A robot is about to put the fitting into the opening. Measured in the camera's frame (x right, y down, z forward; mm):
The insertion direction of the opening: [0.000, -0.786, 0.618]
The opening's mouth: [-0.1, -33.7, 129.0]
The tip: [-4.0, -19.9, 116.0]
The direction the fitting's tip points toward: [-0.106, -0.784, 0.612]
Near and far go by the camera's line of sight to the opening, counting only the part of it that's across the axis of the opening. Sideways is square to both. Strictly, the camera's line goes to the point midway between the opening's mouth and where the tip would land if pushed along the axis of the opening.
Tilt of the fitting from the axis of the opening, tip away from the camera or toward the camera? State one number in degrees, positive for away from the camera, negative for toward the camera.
0

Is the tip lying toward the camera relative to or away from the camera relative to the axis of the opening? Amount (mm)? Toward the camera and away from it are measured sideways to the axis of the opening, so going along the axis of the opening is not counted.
2 mm toward

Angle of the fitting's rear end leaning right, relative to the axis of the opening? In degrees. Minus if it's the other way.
6

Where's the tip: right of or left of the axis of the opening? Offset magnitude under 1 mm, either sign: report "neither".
left
